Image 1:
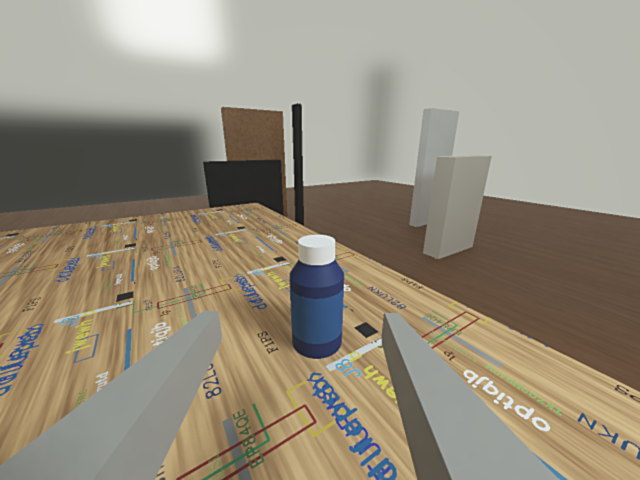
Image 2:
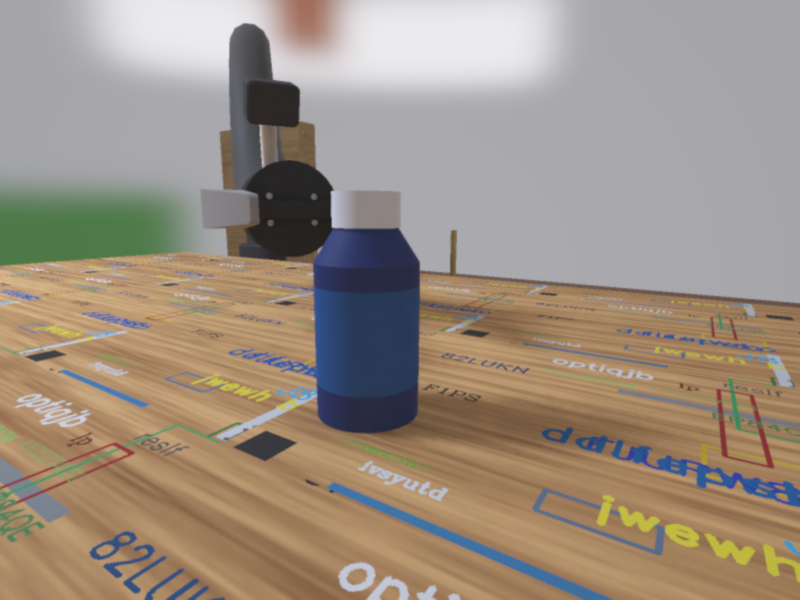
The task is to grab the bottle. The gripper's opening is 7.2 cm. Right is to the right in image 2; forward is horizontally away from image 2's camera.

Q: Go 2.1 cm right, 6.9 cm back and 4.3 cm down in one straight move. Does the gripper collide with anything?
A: No.
